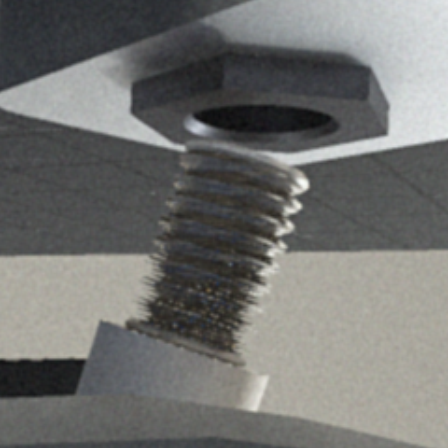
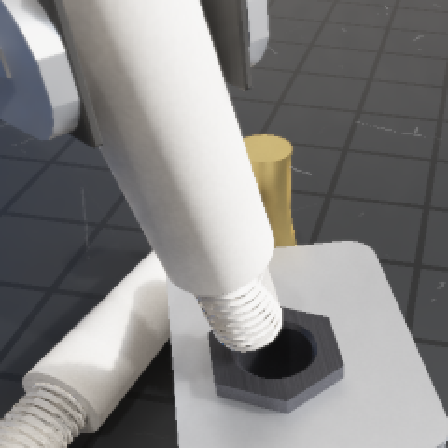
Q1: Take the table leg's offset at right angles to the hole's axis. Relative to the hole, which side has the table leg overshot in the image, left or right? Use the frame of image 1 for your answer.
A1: Left

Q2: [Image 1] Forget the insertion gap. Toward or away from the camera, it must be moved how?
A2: Away from the camera

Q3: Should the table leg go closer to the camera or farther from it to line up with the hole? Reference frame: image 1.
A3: Farther

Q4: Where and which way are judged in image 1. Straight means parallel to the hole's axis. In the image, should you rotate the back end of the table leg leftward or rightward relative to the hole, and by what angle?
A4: Rightward, 16°

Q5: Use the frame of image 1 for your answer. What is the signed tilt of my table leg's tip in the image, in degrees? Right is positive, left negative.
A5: 16°
